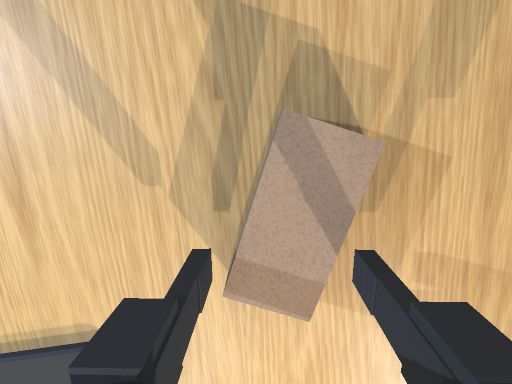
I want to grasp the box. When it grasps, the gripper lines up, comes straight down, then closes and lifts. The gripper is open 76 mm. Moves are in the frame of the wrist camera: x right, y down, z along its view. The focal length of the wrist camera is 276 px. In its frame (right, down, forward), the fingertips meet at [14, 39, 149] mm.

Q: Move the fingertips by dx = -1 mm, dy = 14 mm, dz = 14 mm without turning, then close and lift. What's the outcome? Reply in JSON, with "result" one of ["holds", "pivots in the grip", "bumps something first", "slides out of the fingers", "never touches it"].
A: {"result": "holds"}
